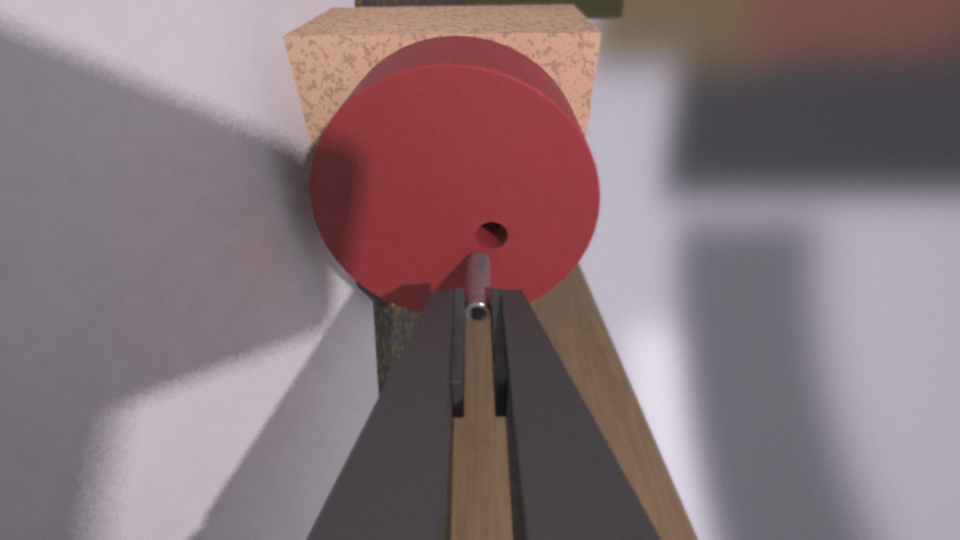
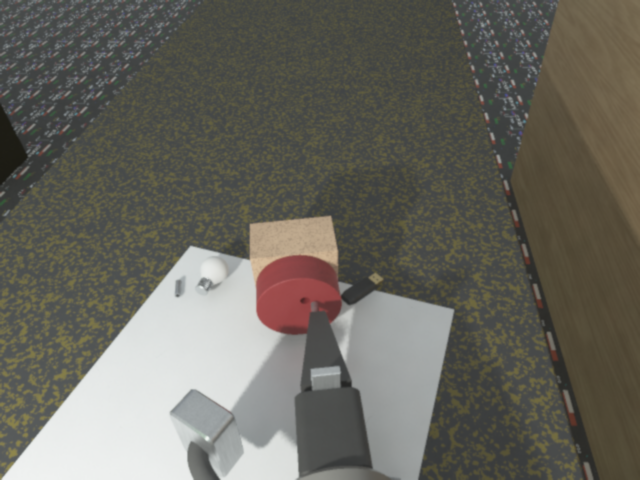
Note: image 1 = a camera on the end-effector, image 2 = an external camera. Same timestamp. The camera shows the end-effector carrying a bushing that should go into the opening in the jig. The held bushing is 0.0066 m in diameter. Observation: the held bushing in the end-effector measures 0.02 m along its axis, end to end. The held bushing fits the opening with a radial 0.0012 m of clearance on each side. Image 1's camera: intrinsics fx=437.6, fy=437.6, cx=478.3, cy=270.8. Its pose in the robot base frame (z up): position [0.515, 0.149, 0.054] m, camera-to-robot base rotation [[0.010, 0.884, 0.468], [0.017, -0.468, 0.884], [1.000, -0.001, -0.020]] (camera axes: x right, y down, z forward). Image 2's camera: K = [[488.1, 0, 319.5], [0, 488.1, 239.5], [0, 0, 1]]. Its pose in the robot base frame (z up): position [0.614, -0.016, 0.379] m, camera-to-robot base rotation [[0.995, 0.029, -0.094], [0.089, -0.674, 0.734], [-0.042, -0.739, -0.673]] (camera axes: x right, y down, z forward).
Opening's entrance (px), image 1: [491, 235]
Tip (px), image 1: [478, 262]
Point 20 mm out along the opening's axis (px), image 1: [492, 283]
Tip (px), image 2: [314, 304]
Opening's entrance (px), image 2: [305, 300]
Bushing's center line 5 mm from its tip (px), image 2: [314, 308]
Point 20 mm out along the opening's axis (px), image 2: [307, 318]
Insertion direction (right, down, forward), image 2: [-0.10, -0.67, 0.74]
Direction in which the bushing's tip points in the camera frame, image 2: [-0.10, -0.67, 0.74]
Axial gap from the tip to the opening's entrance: 1.8 mm
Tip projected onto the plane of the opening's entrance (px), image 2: [314, 302]
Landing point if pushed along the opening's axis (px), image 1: [478, 258]
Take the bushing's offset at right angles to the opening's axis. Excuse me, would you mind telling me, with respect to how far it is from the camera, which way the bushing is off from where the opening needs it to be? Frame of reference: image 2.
Too far from the camera
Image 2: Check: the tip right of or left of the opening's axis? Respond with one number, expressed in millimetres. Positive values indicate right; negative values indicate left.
7.7
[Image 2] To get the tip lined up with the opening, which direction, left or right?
Left
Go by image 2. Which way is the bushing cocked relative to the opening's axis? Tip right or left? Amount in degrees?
0.0°
